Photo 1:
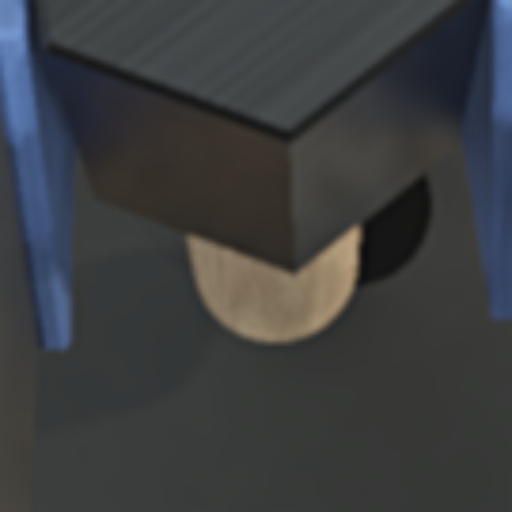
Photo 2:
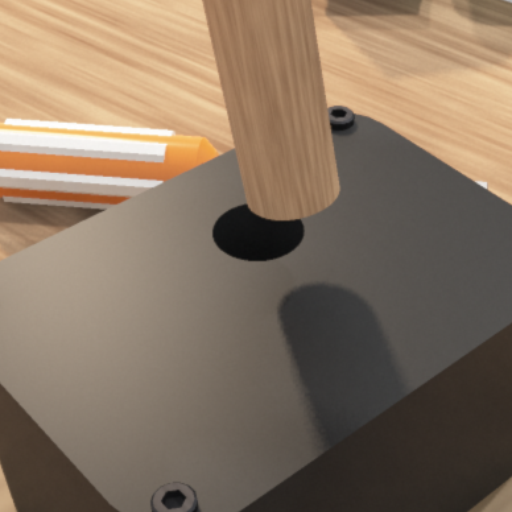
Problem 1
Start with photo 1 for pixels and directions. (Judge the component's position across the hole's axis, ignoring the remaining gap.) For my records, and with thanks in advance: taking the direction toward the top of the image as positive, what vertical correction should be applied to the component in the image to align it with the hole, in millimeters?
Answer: +6 mm

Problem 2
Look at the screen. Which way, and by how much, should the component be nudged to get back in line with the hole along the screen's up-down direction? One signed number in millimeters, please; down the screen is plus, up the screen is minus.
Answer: -6 mm

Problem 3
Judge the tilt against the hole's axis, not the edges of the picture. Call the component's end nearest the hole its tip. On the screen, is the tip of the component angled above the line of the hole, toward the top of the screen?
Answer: No

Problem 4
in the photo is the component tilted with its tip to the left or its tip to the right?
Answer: left

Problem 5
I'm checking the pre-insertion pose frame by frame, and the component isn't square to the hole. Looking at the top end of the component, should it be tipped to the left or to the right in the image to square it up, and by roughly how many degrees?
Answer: To the left, about 5°

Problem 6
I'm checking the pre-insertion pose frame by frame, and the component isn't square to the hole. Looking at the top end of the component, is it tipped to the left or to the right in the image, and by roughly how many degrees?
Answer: To the right, about 5°

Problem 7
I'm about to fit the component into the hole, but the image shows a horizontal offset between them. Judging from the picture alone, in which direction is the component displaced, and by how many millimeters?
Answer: Left, 6 mm.

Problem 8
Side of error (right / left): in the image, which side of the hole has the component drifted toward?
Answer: Left
